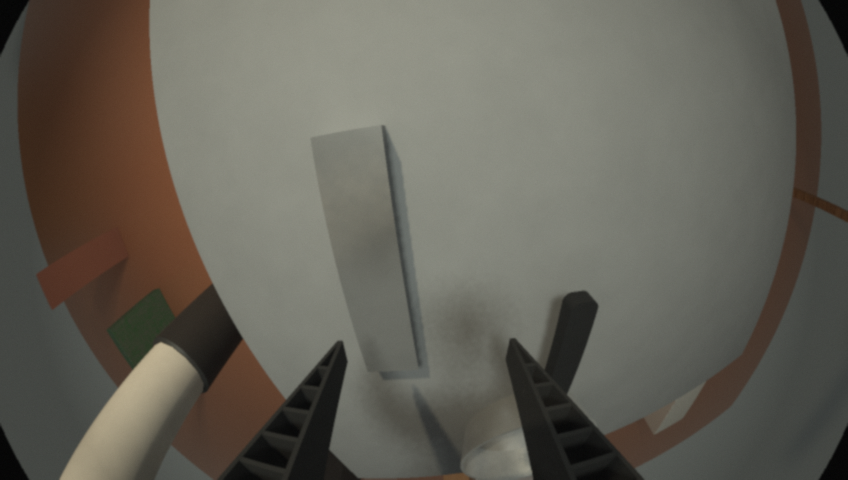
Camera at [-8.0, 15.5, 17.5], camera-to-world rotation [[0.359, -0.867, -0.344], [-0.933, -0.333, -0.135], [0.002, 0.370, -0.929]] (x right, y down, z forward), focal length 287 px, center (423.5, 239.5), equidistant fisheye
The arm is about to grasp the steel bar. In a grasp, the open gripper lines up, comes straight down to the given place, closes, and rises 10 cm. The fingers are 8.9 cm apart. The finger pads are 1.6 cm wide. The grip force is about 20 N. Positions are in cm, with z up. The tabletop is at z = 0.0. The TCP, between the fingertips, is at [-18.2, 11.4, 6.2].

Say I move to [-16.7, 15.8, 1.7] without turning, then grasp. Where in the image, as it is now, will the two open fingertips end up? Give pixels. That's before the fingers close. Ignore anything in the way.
[303, 265] and [439, 264]

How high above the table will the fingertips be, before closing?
1.7 cm

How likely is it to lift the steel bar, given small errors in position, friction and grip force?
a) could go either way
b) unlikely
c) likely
a
